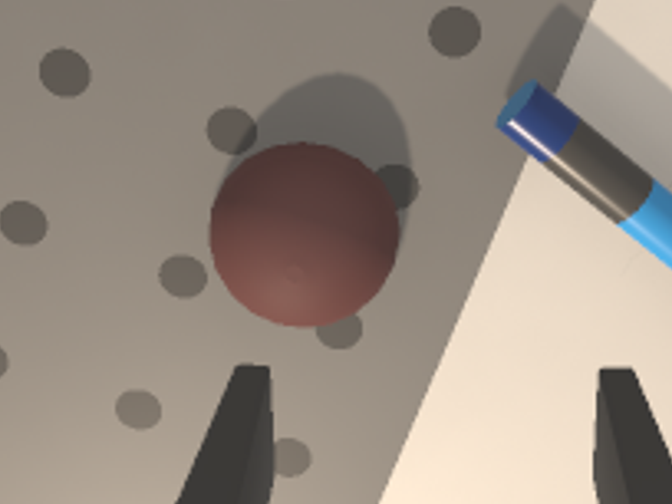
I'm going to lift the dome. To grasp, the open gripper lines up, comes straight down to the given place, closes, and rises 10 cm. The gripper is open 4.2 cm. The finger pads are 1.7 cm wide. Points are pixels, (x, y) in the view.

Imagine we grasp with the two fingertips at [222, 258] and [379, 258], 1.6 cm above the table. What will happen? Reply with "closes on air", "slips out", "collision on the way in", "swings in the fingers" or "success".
collision on the way in
